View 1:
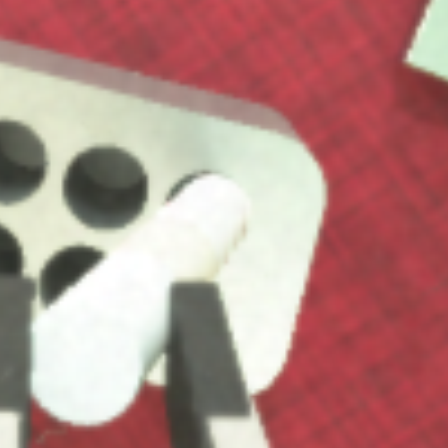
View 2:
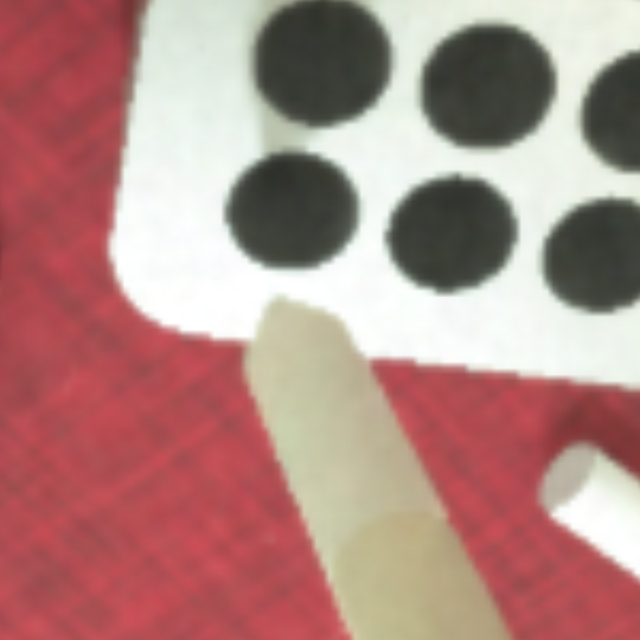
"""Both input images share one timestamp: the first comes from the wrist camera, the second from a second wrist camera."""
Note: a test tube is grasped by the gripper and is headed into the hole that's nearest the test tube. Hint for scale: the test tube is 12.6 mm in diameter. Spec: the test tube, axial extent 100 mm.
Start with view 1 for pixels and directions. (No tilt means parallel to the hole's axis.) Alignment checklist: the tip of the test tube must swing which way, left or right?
left

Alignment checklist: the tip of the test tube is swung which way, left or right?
right

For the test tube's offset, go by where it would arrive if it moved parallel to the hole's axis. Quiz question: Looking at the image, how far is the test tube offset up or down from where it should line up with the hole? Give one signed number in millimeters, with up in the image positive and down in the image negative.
+5.1 mm

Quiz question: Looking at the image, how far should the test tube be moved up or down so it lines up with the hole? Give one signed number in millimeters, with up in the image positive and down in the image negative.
-5.1 mm

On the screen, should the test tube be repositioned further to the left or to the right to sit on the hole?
It should be repositioned further to the left.

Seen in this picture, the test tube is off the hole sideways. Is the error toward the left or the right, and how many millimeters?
Toward the right, 2.8 mm

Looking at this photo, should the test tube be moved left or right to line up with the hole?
It should be moved left.
